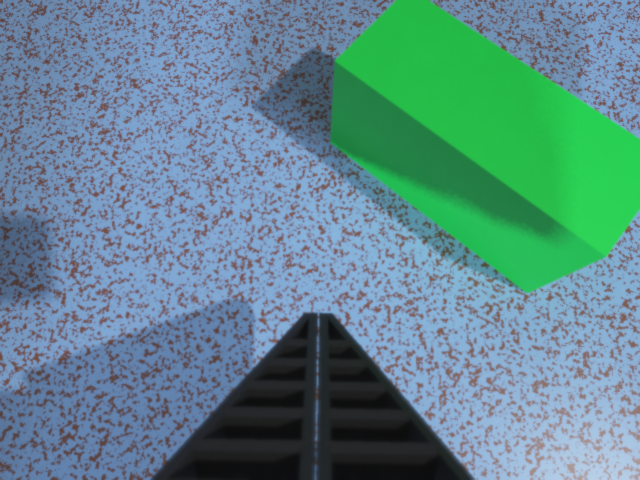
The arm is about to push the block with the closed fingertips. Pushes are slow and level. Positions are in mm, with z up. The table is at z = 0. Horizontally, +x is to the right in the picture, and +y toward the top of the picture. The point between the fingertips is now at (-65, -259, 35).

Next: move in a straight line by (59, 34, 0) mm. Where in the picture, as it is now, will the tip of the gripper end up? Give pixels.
(557, 182)

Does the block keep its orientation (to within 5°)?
No

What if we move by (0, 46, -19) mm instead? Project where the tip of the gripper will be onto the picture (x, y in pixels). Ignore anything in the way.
(318, 172)

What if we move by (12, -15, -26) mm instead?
(362, 391)

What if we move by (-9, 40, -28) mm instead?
(287, 203)

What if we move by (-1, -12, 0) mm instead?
(312, 378)

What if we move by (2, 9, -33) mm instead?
(325, 306)

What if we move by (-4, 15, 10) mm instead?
(302, 243)

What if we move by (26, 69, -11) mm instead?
(407, 87)

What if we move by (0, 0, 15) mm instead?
(318, 311)
